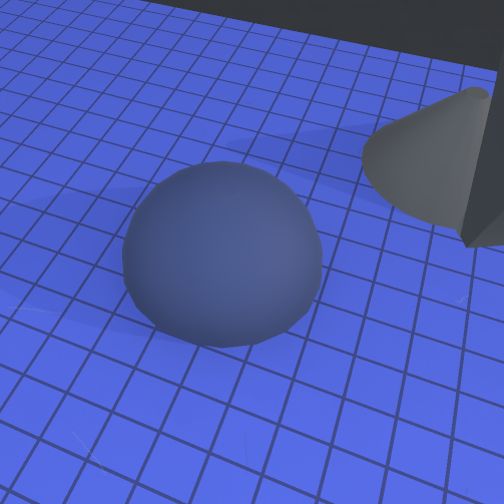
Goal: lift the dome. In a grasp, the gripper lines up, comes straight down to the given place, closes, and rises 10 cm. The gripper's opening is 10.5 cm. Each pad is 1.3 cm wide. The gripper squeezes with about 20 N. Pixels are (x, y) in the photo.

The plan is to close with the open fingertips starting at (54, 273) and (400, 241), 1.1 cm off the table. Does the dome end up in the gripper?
Yes
